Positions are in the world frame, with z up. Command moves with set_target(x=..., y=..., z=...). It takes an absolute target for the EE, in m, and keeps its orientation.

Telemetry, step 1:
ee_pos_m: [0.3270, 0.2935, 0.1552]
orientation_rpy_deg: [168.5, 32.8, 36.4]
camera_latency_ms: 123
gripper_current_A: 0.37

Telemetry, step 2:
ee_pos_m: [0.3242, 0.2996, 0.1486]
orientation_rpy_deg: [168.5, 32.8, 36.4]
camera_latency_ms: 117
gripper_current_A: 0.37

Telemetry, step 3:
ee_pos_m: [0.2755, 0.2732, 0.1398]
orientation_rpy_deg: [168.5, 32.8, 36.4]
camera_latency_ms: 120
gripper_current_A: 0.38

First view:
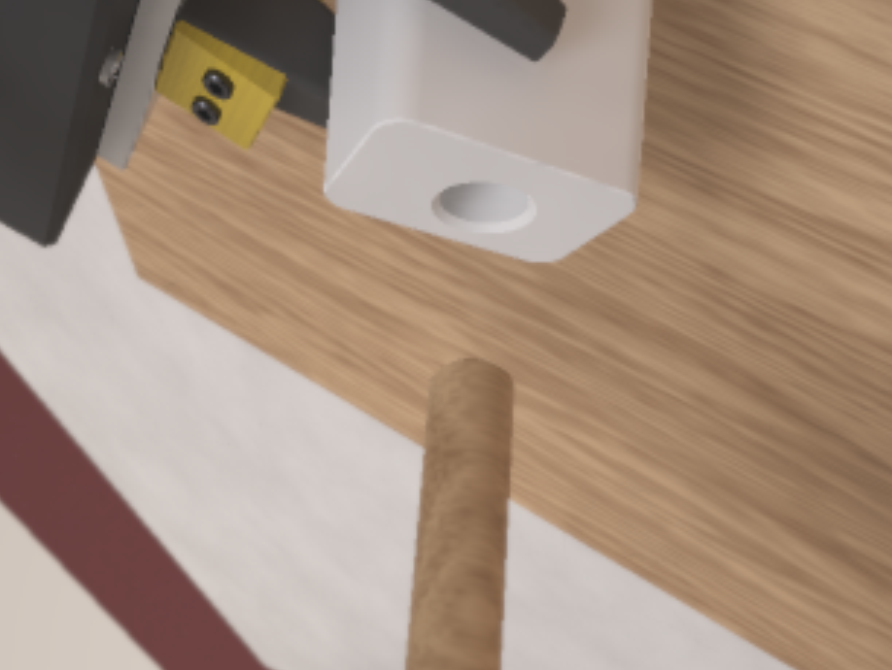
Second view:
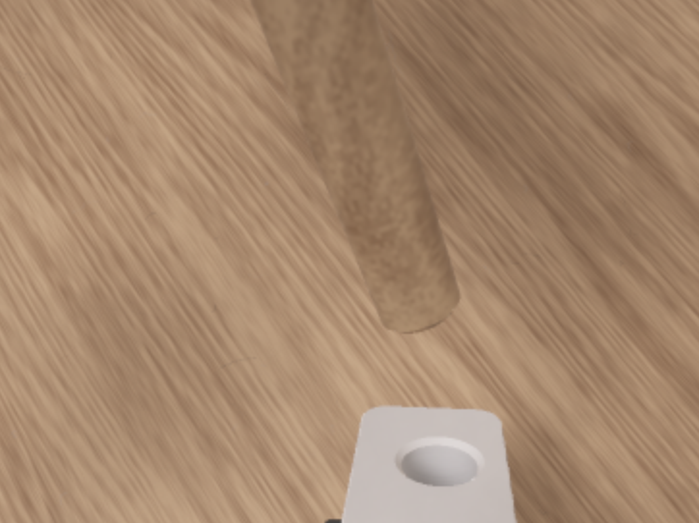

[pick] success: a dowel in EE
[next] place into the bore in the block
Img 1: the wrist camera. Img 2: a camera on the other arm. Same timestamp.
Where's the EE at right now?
[0.2755, 0.2732, 0.1398]
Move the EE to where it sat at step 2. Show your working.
Now at [0.2755, 0.2732, 0.1398]
Move by [0.0487, 0.0264, 0.0088]
x: 0.2755 + 0.0487 = 0.3242
y: 0.2732 + 0.0264 = 0.2996
z: 0.1398 + 0.0088 = 0.1486
So: set_target(x=0.3242, y=0.2996, z=0.1486)
